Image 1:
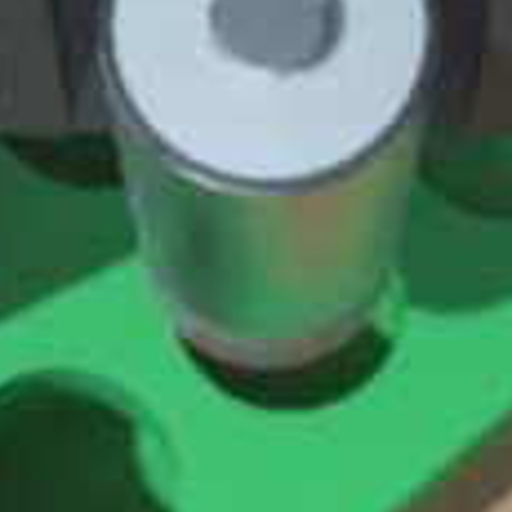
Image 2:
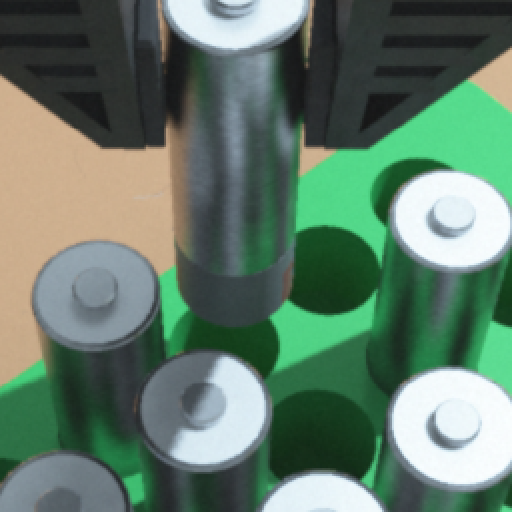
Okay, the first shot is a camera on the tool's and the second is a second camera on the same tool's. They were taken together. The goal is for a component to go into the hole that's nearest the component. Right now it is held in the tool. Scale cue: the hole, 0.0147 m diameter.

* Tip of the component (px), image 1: [268, 243]
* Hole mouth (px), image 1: [288, 294]
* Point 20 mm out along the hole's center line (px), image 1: [290, 235]
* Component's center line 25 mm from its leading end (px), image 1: [268, 151]
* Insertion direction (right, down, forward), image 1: [0.02, 0.20, 0.98]
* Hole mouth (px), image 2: [224, 344]
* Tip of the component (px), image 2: [234, 278]
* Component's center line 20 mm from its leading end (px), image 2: [234, 182]
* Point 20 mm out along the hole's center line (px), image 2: [224, 263]
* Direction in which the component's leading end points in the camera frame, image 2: [0.02, 0.59, 0.80]
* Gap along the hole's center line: 17 mm
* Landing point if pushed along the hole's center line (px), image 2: [234, 345]
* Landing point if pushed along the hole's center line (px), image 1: [268, 292]
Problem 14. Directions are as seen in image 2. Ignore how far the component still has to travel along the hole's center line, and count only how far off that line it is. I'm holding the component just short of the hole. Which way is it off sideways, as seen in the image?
Right.
